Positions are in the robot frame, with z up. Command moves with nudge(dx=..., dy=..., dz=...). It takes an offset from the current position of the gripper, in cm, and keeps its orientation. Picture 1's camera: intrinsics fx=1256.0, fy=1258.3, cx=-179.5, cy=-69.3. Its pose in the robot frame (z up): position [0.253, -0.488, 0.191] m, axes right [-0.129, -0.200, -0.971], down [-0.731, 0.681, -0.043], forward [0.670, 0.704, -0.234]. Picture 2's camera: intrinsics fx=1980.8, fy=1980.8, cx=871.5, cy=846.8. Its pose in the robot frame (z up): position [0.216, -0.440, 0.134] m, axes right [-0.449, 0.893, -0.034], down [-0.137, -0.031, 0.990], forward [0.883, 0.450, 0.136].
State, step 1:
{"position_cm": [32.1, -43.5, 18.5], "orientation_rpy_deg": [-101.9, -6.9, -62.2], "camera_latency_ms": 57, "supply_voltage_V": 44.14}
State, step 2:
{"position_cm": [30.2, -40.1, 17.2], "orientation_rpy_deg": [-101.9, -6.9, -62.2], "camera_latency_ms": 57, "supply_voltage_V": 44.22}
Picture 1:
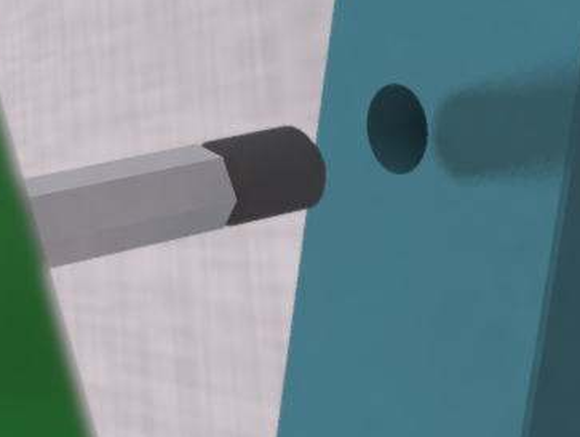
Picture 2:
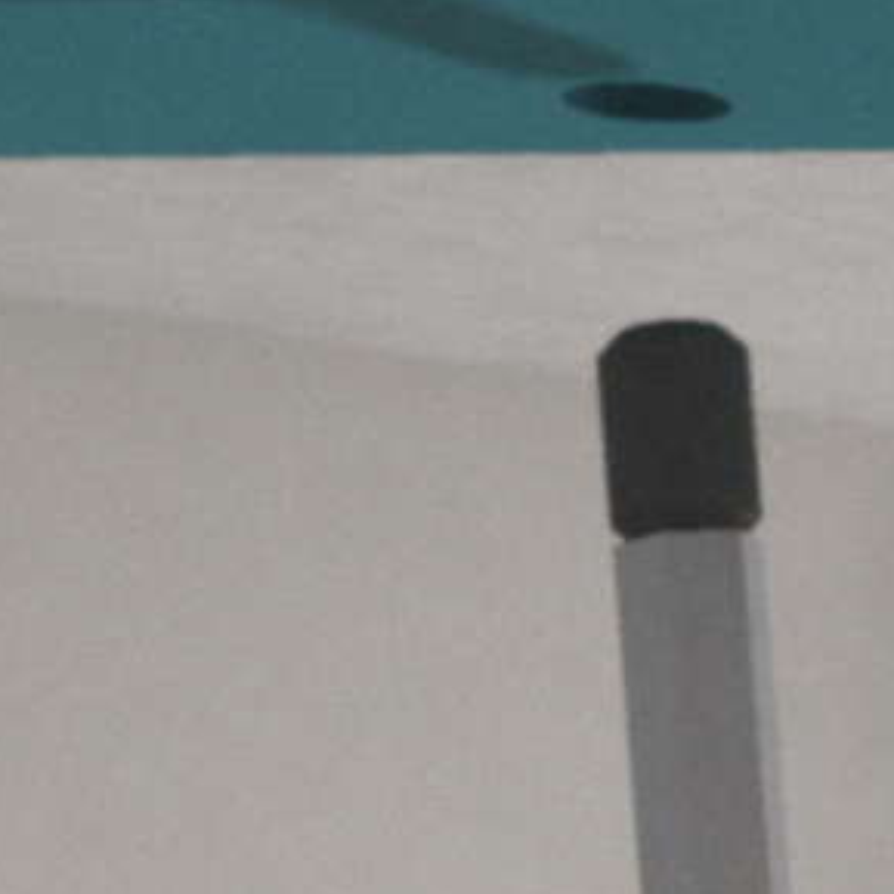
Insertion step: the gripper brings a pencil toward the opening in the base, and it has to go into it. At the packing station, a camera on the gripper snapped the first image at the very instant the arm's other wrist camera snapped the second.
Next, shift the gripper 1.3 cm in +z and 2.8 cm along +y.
nudge(dx=0.0, dy=2.8, dz=1.3)

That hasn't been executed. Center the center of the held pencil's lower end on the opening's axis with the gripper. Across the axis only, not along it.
nudge(dx=0.4, dy=0.0, dz=0.0)
